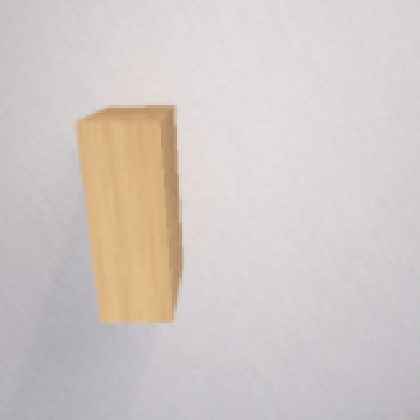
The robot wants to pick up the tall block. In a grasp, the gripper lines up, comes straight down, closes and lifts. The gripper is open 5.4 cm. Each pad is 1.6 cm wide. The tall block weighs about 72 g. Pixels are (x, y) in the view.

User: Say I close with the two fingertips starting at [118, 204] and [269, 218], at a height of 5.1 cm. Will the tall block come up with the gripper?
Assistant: No
